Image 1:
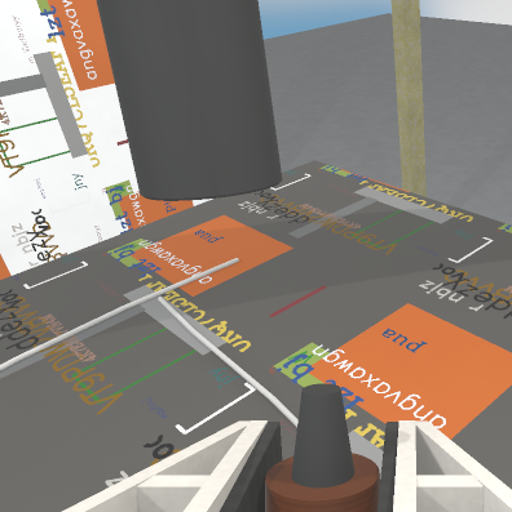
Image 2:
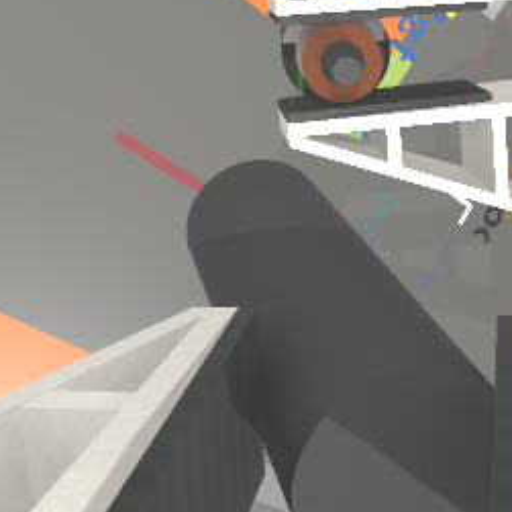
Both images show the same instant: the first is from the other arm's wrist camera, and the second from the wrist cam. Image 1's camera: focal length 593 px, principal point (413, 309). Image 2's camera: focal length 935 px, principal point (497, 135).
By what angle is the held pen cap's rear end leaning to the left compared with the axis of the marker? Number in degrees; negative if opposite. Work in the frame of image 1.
6.3
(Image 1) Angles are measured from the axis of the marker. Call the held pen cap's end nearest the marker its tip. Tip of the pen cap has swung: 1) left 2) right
2
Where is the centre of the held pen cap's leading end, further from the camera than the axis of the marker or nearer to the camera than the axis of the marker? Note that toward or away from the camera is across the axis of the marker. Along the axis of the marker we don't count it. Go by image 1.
Further
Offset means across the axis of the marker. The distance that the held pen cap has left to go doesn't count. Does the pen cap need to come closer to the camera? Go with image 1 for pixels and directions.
Yes.
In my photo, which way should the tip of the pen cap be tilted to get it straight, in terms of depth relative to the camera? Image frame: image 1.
Toward the camera
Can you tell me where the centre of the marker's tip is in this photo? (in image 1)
(321, 389)
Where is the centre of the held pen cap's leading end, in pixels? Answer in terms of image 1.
(213, 187)
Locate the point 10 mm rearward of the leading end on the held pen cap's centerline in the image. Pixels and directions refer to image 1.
(197, 96)
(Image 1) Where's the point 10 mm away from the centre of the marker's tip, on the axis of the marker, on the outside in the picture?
(319, 290)
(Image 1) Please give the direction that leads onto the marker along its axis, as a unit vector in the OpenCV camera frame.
[0.00, 0.99, 0.17]
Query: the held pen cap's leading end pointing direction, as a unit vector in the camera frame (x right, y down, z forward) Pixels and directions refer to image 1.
[0.06, 0.93, 0.37]
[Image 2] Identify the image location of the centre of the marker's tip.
(346, 71)
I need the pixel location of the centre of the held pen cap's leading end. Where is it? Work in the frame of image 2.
(257, 225)
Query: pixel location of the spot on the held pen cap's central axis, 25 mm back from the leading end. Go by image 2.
(311, 312)
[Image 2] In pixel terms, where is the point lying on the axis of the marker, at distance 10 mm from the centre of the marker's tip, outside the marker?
(352, 82)
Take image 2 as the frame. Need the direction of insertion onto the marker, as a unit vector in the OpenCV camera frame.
[-0.22, -0.20, 0.95]
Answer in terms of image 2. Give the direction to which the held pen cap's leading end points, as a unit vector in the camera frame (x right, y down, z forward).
[-0.42, -0.23, 0.88]
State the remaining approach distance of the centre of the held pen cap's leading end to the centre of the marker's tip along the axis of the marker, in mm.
20.2 mm
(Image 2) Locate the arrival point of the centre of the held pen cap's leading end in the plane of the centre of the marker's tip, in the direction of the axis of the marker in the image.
(260, 181)
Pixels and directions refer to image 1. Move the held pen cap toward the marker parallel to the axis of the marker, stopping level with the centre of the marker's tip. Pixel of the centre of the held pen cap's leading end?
(222, 357)
